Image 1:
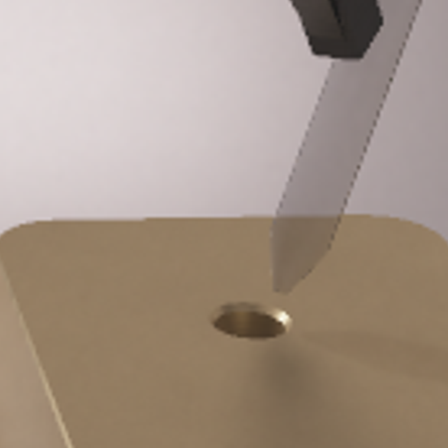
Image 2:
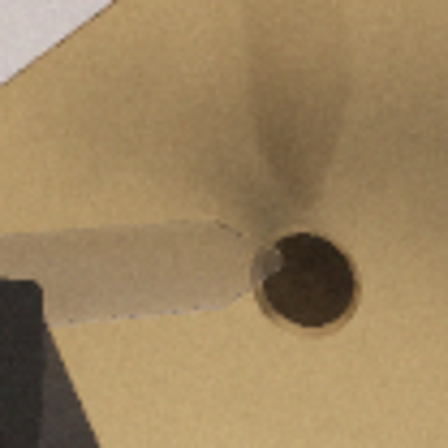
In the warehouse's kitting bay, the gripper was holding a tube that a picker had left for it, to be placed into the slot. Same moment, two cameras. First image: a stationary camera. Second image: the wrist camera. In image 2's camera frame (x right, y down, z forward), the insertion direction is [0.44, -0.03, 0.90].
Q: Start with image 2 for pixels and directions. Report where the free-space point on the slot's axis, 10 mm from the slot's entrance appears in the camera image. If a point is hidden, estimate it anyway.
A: (277, 307)
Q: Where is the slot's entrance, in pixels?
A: (304, 282)
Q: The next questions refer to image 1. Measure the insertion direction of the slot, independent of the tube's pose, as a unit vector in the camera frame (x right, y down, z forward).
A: [-0.04, 0.90, 0.43]
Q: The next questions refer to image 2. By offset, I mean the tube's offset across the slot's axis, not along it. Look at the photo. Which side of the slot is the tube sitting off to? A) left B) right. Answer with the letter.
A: A
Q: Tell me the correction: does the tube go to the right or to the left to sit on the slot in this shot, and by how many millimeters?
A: To the right, 1.9 millimeters
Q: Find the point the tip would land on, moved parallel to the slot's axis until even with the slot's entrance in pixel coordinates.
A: (287, 249)
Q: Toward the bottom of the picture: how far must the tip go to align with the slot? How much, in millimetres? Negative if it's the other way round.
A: 3.3
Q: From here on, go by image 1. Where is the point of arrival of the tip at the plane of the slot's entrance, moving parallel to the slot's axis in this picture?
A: (277, 321)
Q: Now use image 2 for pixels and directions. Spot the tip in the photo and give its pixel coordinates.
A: (275, 259)
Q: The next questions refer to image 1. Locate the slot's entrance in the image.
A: (250, 320)
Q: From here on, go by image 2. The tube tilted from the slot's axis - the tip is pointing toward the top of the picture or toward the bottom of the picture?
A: Down
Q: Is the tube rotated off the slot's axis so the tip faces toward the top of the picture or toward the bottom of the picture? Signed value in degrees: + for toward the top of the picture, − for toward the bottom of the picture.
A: -3
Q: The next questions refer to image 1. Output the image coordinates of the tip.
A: (279, 293)
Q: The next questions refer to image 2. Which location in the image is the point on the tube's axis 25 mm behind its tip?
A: (68, 276)
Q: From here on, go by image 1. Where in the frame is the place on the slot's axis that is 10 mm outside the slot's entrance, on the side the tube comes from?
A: (256, 256)
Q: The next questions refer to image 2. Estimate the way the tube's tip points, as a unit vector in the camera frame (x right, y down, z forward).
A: [0.87, 0.04, 0.50]
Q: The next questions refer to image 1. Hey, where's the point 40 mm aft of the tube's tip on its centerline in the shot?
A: (376, 32)
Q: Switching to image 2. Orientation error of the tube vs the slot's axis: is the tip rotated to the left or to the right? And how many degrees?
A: Right, 34 degrees
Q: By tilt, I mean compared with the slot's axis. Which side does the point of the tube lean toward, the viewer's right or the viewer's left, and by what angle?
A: The viewer's right, 34°
